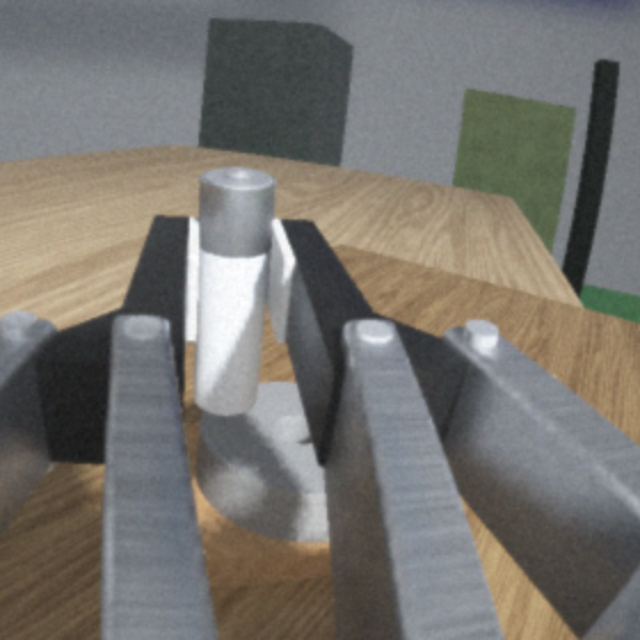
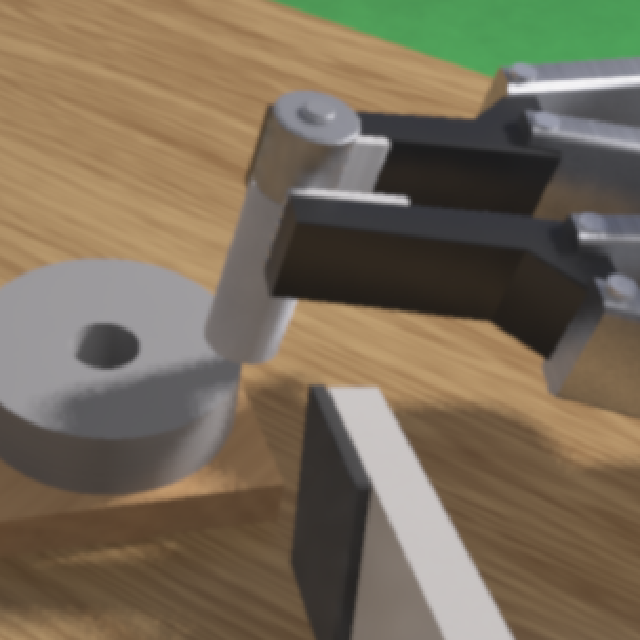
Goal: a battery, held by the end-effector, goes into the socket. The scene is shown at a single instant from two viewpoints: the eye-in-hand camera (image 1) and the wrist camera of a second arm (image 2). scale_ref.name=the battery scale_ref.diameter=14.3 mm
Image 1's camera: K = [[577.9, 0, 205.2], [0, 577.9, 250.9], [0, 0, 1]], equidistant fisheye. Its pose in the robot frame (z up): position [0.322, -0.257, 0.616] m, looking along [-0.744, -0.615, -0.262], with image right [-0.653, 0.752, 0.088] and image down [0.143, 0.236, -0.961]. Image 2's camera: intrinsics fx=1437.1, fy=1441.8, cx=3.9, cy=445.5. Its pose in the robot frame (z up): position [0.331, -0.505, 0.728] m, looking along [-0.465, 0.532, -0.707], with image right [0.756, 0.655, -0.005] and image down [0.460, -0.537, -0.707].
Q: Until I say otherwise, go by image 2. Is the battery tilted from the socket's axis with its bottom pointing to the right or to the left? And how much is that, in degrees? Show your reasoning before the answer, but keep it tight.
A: Bottom at x=240, y=339
50 mm back along its center line: x=317, y=114
If it were straight, that would be at x=275, y=103
The difference has a component of 42.8 px to the right
At about 6.28 px/mm, that's 42.8 / 6.28 = 6.8 mm
Its rear end leans asin(6.8 / 50) = 8° that way, so its bottom points to the left
Final answer: left, 8 degrees
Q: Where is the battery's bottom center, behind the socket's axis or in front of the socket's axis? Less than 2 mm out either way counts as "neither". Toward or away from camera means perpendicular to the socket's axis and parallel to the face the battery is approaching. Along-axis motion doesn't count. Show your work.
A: Image 2: bottom at x=240, y=339, socket at x=104, y=345
Image 1: bottom at x=224, y=396, socket at x=298, y=429
Let g be the gap along the axis, d the offset away from image 2's camera, and s the offset to the right in image 2
s ≈ 26.4 mm
In image 2 it looks 2.6 mm out along the axis: 0.76 g + 0.65 d - 0.04 s = 2.6
In image 1 it looks -17.5 mm across the axis (right is positive): 1.0 d + 0.1 s = -17.5
Solving: g = 22.0 mm, d = -20.1 mm
Final answer: in front
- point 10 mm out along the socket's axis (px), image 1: x=304, y=398
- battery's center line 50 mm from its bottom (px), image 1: x=238, y=176
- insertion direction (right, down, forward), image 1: [-0.09, 0.96, 0.26]
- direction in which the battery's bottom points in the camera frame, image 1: [-0.04, 0.92, 0.39]
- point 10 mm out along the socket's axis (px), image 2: x=107, y=308
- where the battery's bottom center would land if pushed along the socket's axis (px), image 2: x=228, y=424
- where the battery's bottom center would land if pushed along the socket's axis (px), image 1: x=215, y=475
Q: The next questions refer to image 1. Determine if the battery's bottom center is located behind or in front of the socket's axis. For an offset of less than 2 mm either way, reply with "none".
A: in front
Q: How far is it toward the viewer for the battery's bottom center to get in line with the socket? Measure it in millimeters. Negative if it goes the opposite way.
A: -26.9
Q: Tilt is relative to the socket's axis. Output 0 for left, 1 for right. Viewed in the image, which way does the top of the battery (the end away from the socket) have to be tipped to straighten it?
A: 1
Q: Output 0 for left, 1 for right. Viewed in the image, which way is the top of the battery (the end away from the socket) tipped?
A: 0
